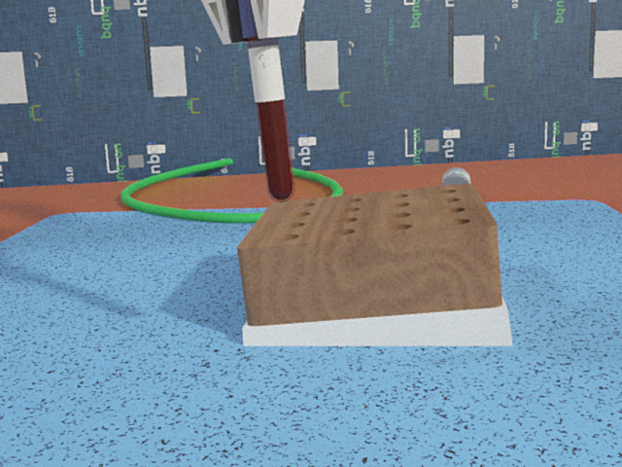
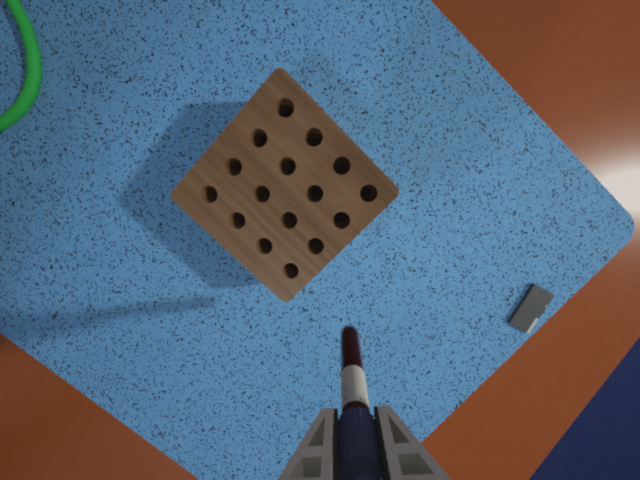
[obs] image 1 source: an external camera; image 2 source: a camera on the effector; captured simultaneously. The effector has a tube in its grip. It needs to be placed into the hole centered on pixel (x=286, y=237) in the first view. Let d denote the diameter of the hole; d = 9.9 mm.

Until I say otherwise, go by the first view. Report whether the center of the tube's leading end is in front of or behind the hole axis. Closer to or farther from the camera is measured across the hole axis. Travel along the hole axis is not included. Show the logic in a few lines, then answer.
The first view: leading end at (282, 202), hole at (286, 237)
The second view: leading end at (349, 329), hole at (290, 270)
Let g be the gap along the axis, d the offset away from the first view's camera, and s the offset to the right in the first view
s ≈ 0.2 mm
In the first view it looks 11.6 mm out along the axis: 0.98 g + 0.22 d = 11.6
In the second view it looks 42.4 mm across the axis (right is positive): -1.0 d + 0.08 s = 42.4
Solving: g = 21.4 mm, d = -42.4 mm
So: in front
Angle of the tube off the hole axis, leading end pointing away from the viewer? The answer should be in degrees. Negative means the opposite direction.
0
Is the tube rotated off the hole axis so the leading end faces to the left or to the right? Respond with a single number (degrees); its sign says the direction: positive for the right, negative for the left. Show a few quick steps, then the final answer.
Leading end at (282, 202)
50 mm back along its center line: (262, 45)
If it were straight, that would be at (262, 45)
The difference has a component of 0.2 px to the right
At about 3.2 px/mm, that's 0.2 / 3.2 = 0.1 mm
Its back end leans asin(0.1 / 50) = 0° that way
So: 0
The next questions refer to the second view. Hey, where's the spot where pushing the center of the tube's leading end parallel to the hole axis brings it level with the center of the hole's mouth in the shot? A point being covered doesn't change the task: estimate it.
(347, 309)
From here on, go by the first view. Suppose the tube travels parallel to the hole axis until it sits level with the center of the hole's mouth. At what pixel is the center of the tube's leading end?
(290, 264)
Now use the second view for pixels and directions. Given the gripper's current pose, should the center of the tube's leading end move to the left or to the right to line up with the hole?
left
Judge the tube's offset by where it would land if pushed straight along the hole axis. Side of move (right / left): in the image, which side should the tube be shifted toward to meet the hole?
Left
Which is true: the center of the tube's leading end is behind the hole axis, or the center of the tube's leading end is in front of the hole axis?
behind
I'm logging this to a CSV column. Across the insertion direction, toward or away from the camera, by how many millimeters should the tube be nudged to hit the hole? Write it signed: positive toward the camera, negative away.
17.7
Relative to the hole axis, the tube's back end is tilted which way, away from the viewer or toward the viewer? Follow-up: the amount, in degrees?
0°
